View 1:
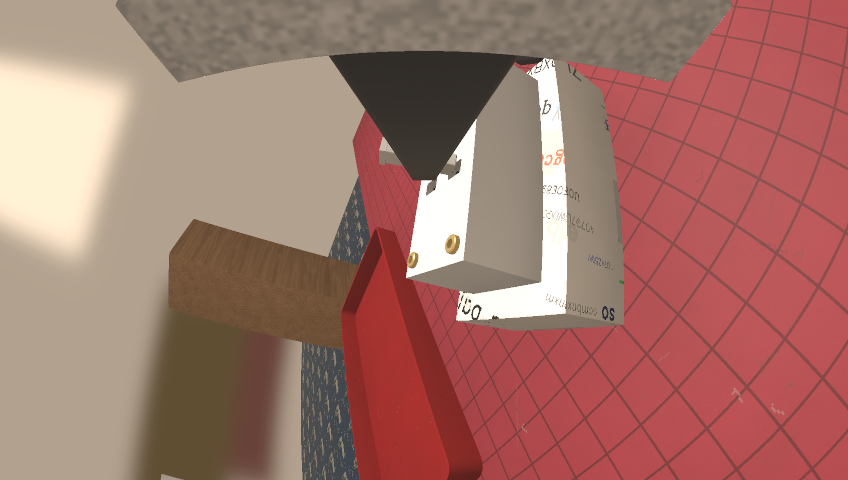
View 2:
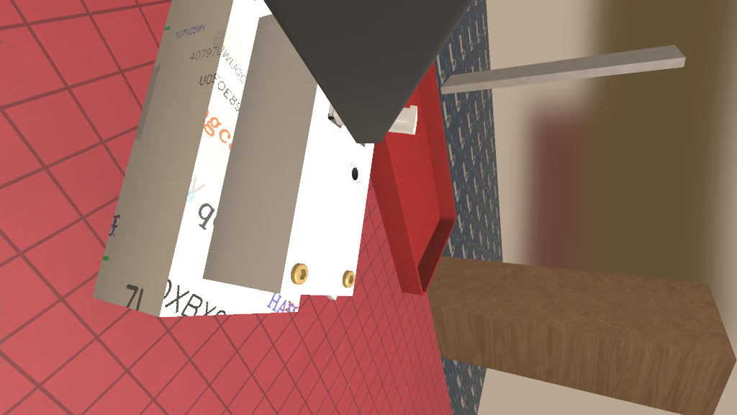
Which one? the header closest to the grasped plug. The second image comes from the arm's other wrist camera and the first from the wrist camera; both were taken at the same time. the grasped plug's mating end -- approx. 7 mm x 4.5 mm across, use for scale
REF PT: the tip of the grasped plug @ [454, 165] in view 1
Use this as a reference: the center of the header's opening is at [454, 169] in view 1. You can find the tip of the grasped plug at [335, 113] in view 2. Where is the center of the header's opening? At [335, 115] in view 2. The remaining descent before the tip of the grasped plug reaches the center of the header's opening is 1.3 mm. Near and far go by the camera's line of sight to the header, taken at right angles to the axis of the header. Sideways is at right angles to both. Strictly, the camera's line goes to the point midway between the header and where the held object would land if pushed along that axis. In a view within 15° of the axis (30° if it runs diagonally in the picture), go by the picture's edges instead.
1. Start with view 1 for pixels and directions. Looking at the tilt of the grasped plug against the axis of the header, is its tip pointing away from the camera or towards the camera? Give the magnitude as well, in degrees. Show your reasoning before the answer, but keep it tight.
If it were straight, the grasped plug would be seen about 66° from end-on
It's seen about 84° from end-on
Its back end leans 84 - 66 = 18° away from the camera, so its tip points towards the camera
Answer: 18 degrees towards

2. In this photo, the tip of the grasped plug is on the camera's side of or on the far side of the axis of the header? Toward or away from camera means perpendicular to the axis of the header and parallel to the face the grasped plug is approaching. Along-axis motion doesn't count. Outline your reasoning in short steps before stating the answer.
View 1: tip at [454, 165], header at [454, 169]
View 2: tip at [335, 113], header at [335, 115]
Let g be the gap along the axis, d the offset away from view 1's camera, and s the offset downward in view 1
s ≈ -1.3 mm
In view 1 it looks 0.5 mm out along the axis: 0.91 g + 0.41 d = 0.5
In view 2 it looks -0.8 mm across the axis (down is positive): 0.89 d - 0.46 s = -0.8
Solving: g = 1.3 mm, d = -1.6 mm
Answer: Camera's side

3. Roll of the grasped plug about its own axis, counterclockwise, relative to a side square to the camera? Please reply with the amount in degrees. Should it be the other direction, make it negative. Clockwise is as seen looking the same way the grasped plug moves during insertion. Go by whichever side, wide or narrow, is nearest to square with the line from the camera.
32

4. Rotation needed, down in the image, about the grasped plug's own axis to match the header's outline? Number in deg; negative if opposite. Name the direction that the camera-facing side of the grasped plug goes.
0

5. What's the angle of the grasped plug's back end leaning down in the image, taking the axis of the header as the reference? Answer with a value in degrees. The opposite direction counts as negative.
10

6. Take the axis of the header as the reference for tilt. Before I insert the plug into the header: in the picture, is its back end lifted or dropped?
Dropped
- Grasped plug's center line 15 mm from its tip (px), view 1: [408, 155]
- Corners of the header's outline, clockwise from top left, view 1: [449, 167], [461, 158], [460, 171], [447, 180]
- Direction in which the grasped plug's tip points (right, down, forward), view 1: [0.98, 0.19, 0.07]
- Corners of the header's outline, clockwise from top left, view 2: [330, 102], [343, 113], [341, 129], [327, 118]
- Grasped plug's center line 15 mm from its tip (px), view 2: [385, 117]
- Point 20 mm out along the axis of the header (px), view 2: [395, 110]
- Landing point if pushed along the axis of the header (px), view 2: [332, 113]
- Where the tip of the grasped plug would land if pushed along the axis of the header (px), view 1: [457, 166]

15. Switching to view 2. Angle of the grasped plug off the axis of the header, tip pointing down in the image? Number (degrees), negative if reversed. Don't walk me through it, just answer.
-11
